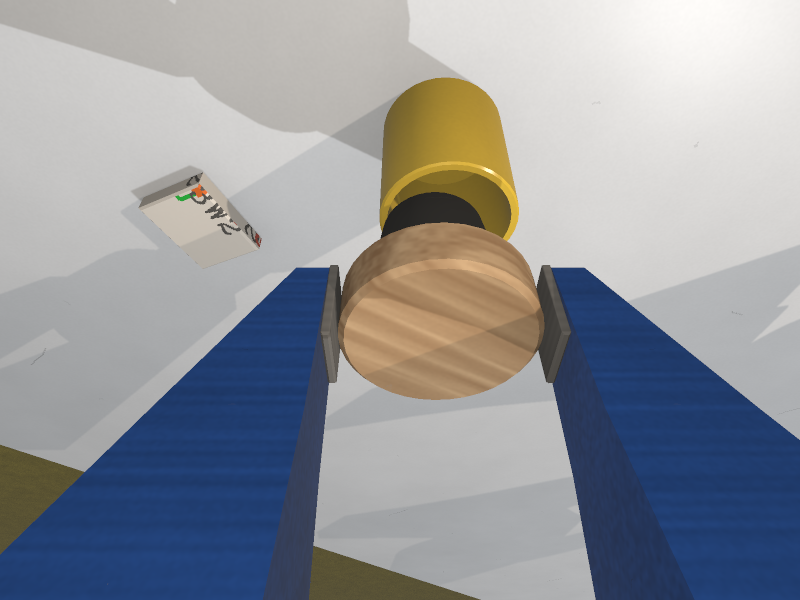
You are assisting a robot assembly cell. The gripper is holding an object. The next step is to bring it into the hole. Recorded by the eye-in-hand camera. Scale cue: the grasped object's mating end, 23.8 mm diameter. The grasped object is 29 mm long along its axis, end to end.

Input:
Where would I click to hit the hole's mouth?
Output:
(448, 221)
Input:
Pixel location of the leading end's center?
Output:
(432, 235)
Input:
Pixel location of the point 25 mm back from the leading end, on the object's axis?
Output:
(439, 326)
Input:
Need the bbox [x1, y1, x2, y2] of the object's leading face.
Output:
[383, 192, 483, 273]
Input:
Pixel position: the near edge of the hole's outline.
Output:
(446, 170)
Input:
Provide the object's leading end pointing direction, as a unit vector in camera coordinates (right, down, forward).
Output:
[0.00, -0.69, 0.72]
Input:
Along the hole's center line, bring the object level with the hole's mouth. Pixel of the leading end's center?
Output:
(432, 231)
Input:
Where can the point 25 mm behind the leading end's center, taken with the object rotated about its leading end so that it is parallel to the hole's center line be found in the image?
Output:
(437, 336)
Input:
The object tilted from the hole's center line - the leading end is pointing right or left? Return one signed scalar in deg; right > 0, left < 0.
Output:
-1
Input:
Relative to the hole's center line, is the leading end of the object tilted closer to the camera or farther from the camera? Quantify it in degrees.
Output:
Farther, 6°
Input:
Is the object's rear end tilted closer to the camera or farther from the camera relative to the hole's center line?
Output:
Closer
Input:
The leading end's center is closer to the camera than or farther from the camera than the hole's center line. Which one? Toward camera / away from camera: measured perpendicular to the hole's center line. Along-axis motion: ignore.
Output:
Farther
